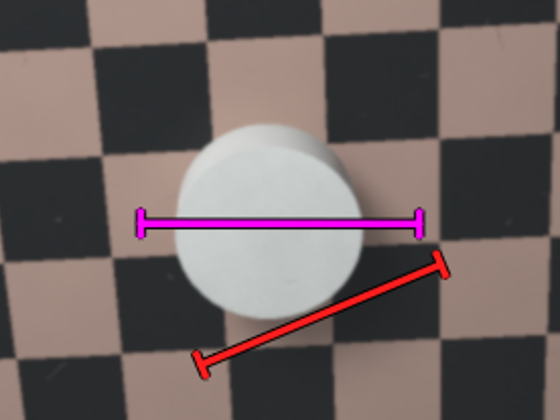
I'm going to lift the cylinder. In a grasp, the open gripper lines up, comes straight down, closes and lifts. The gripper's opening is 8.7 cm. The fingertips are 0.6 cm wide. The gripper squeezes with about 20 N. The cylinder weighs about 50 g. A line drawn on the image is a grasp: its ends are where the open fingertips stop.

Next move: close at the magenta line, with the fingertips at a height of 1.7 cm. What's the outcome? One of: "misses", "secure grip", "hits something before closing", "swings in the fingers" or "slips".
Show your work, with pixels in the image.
Open fingertips: (140, 223) and (419, 223)
Way in: clear.
The fingers overlap it by 0.4 cm from their tips.
Width at the pads: 5.7 cm
Once gripped, the pads press on it head-on.
Weight: about 50 g
Center of mass: (267, 220), 0.2 cm horizontally from the middle of where it's gripped
The pads can hold that.
Answer: secure grip
